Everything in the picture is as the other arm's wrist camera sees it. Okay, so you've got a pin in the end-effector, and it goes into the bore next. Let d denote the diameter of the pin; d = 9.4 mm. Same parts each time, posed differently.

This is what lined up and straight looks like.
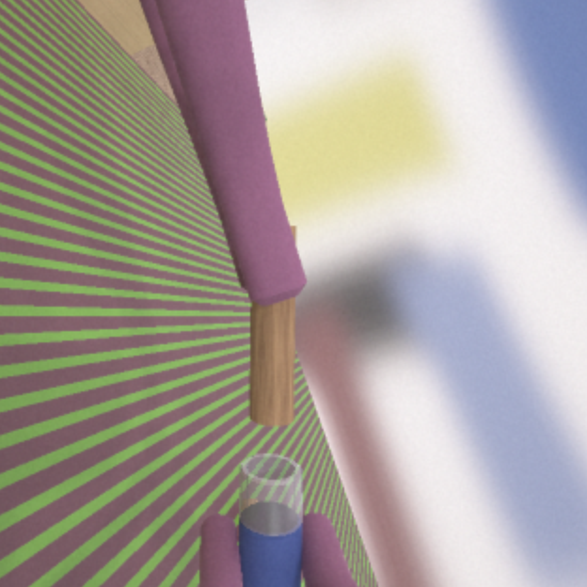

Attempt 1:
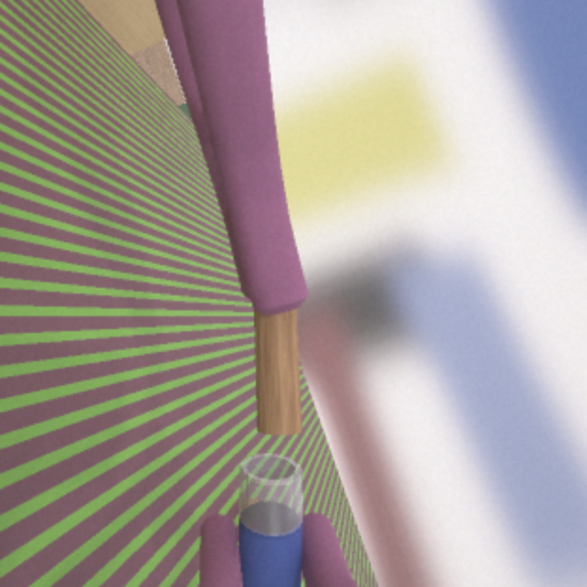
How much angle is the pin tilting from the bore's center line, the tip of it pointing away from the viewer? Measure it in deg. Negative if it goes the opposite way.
-10
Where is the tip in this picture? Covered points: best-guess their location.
[279, 430]
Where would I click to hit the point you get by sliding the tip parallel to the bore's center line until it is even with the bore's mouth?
[279, 467]
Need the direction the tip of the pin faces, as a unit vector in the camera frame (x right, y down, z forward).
[0.01, 0.97, -0.23]

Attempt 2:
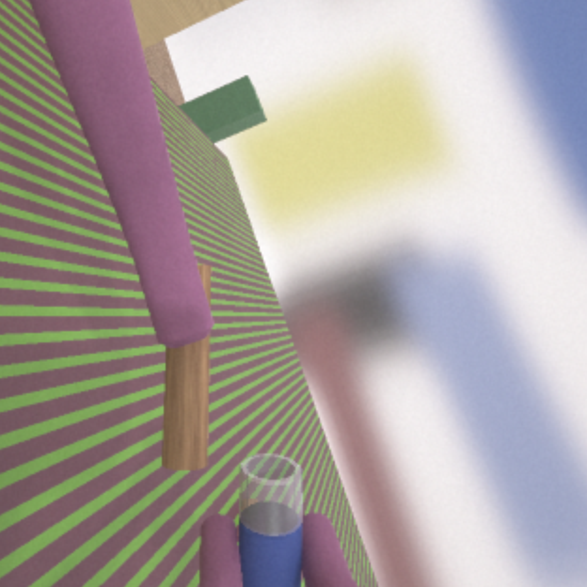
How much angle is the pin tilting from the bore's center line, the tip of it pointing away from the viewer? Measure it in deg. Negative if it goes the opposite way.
-11
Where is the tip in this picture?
[184, 463]
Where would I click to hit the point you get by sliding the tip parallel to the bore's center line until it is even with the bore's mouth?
[184, 471]
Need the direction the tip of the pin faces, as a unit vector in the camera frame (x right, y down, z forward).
[-0.01, 0.97, -0.24]

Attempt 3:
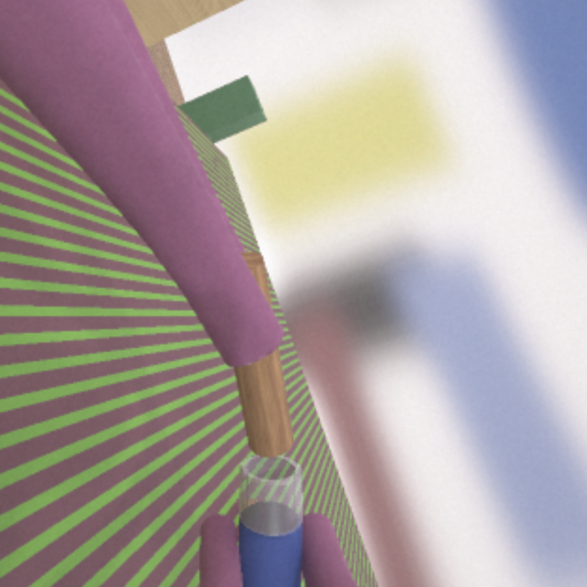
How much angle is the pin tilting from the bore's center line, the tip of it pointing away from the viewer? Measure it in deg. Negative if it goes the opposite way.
19
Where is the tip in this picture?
[270, 440]
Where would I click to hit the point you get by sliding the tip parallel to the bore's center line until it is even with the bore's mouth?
[270, 470]
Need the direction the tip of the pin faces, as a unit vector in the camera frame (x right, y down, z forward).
[0.17, 0.95, 0.25]

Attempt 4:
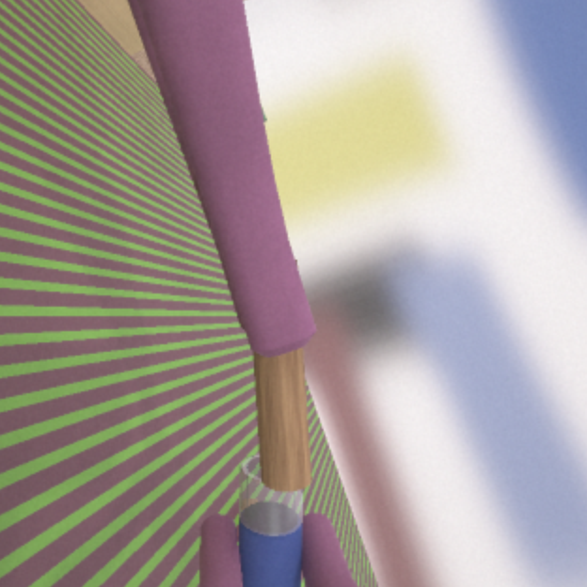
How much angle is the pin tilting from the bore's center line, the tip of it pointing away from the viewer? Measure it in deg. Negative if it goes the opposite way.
1
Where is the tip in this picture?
[286, 478]
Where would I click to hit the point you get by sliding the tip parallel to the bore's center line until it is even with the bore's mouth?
[286, 499]
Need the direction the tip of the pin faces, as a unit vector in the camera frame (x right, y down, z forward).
[0.06, 1.00, -0.04]

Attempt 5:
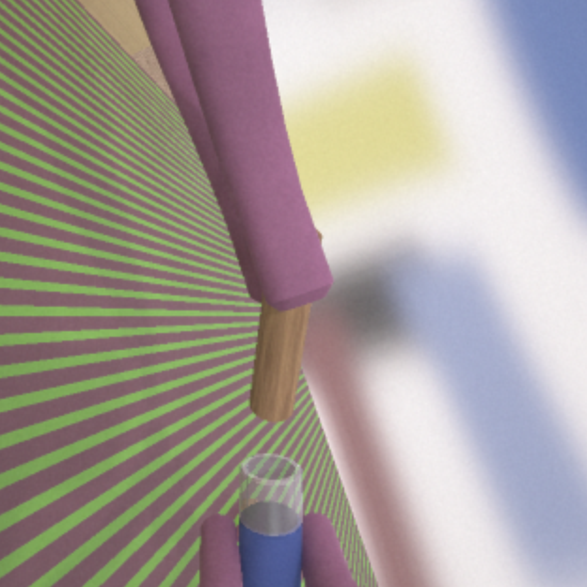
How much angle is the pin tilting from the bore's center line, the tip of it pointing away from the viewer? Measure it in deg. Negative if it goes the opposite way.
23
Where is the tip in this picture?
[271, 404]
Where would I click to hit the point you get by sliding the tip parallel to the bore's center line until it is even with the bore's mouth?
[270, 466]
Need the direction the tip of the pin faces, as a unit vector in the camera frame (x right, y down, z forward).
[-0.08, 0.93, 0.35]

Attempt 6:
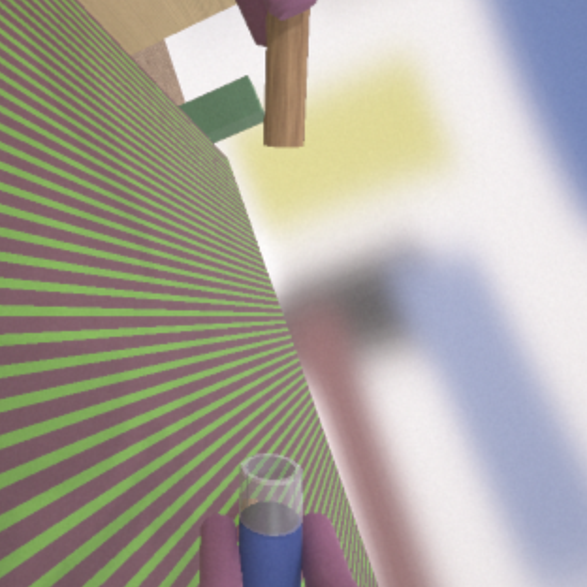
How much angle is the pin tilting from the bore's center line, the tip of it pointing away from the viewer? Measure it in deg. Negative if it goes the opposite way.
15
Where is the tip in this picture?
[283, 145]
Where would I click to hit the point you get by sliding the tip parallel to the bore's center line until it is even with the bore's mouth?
[279, 449]
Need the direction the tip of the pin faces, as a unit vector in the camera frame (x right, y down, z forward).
[-0.01, 0.98, 0.22]

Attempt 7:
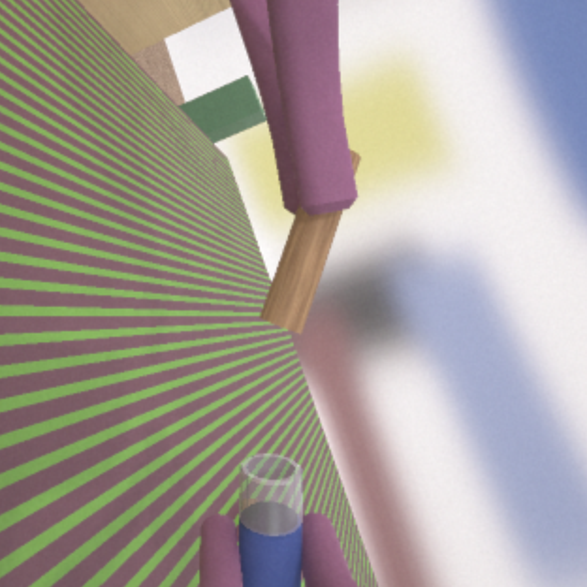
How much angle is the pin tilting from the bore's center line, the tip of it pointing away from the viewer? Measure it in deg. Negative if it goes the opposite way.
-10
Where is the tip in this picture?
[280, 325]
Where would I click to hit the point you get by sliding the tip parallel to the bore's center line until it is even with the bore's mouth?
[278, 468]
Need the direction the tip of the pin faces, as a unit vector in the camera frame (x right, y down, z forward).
[-0.35, 0.92, -0.17]
